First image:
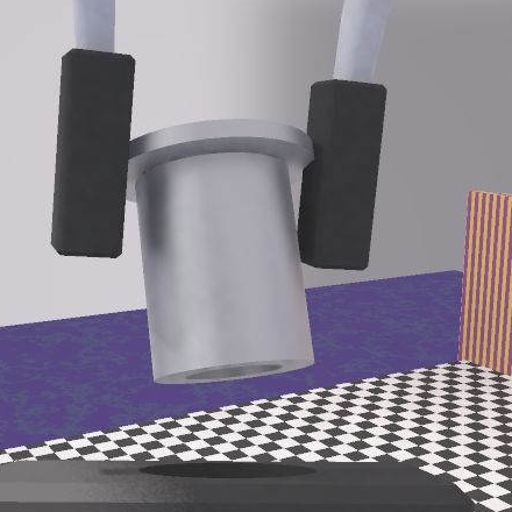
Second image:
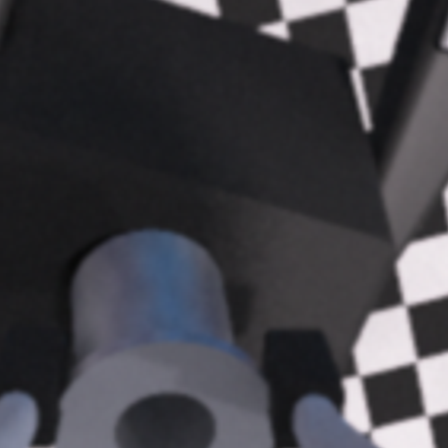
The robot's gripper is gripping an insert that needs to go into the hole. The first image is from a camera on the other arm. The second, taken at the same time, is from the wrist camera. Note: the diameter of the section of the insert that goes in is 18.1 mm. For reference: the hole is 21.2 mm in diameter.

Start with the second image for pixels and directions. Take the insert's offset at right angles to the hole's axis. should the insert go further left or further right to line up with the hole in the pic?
further left

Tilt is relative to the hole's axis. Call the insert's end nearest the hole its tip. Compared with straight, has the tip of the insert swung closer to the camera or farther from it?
closer

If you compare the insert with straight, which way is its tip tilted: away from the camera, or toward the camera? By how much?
Toward the camera, 6.0 degrees

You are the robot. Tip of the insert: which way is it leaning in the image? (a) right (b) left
b

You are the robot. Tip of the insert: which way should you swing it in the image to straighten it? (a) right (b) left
a

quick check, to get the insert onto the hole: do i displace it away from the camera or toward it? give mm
away from the camera, 8.1 mm
